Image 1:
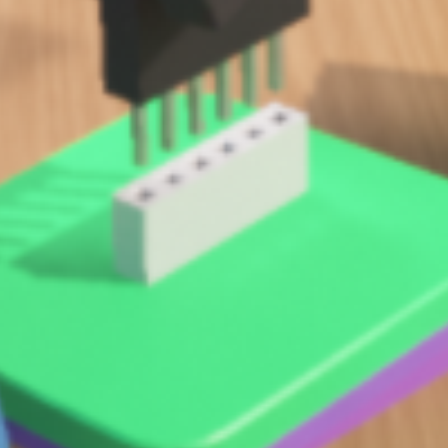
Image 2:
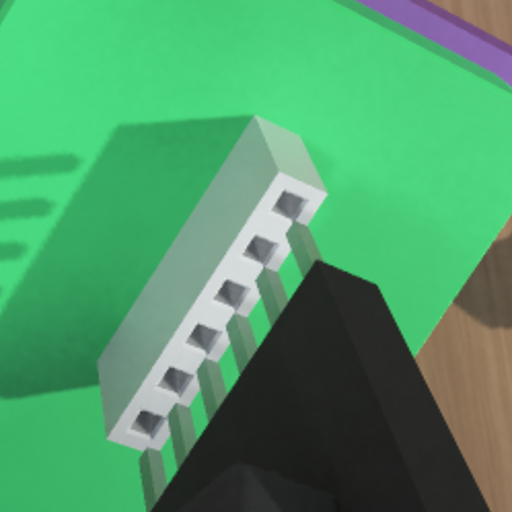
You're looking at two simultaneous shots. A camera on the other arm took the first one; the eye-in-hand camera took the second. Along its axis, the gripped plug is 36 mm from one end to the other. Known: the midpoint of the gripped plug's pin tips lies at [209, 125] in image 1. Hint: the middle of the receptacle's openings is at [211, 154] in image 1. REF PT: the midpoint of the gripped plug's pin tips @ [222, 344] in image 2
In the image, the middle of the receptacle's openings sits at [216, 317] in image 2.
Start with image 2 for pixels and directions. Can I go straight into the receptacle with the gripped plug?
Yes. It's lined up and straight, so guide it straight in.
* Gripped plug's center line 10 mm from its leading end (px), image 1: [208, 53]
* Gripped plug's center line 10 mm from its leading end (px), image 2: [244, 426]
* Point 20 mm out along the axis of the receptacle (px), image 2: [261, 484]
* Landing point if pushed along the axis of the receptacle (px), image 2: [214, 316]
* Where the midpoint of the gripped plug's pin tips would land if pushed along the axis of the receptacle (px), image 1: [210, 153]
